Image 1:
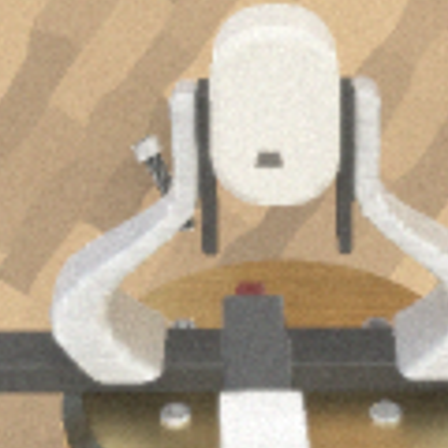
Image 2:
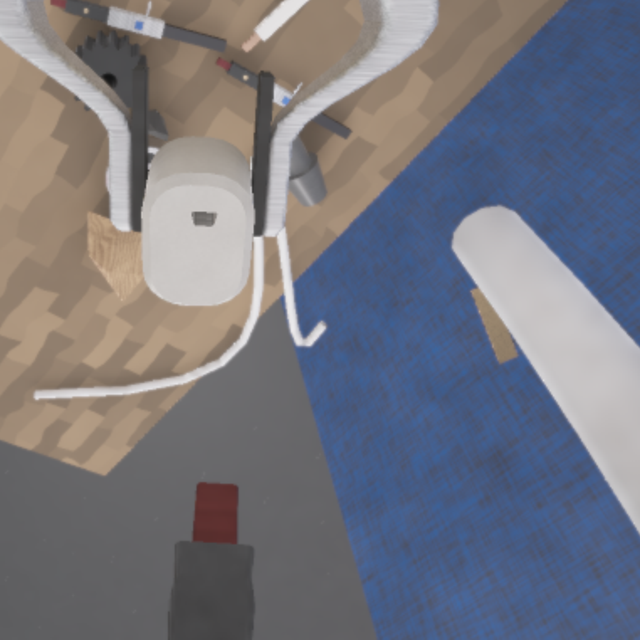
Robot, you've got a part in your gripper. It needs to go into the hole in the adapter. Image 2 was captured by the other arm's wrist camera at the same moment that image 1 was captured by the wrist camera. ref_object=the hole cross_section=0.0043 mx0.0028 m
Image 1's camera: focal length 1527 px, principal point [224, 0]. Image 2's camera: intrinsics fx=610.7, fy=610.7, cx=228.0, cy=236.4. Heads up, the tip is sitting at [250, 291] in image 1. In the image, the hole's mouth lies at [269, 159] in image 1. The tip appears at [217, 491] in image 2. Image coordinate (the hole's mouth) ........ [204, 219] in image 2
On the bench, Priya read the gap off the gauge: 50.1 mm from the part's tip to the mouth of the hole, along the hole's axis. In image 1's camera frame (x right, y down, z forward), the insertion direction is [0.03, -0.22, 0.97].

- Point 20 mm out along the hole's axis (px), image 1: [268, 207]
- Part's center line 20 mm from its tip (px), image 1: [257, 377]
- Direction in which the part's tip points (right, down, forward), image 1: [-0.02, -0.26, 0.96]
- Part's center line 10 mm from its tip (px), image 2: [212, 593]
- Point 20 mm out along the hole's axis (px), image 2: [202, 293]
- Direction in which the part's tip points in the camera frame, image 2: [0.03, -0.50, 0.86]
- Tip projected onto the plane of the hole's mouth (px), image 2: [215, 225]
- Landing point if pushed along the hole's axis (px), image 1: [256, 152]
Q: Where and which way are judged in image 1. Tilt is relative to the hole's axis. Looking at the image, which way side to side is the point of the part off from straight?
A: Left
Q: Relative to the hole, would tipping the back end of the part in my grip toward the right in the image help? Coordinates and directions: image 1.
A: No
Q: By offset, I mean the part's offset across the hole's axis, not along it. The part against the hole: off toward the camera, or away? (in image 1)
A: toward the camera
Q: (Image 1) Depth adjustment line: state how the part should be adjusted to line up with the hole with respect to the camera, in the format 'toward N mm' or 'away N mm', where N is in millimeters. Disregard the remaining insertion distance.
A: away 1 mm
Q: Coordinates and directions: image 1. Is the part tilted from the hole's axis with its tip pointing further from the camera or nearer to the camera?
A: Nearer
